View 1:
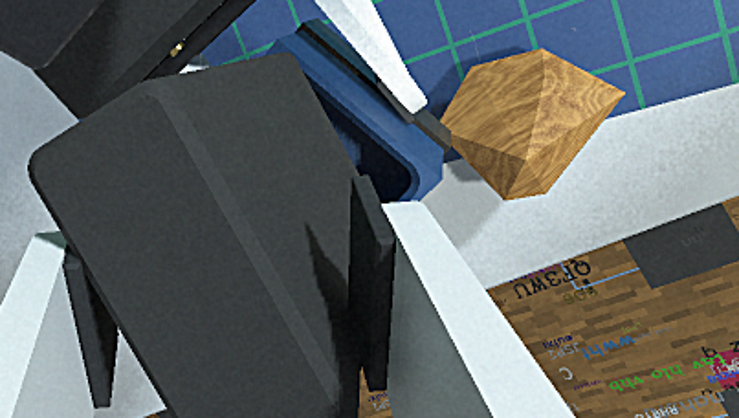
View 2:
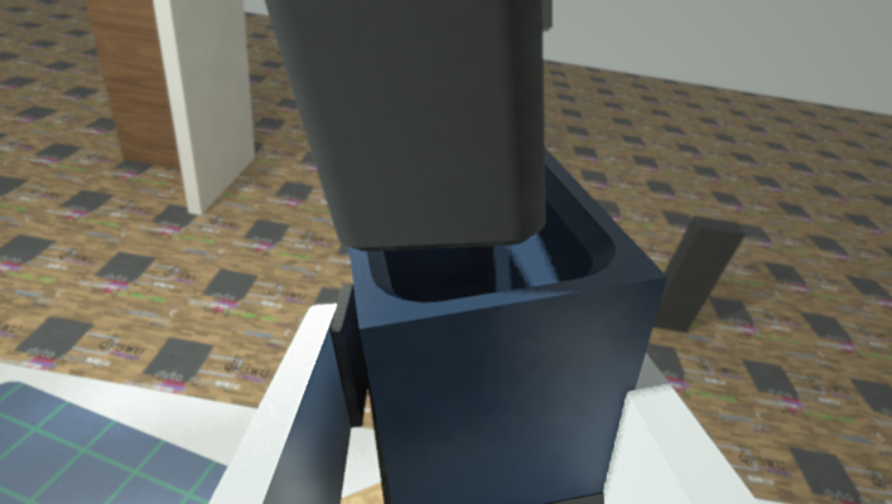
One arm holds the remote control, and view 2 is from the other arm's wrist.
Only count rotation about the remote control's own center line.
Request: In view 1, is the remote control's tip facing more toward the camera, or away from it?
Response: away

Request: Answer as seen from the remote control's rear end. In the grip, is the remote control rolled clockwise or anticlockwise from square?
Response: anticlockwise
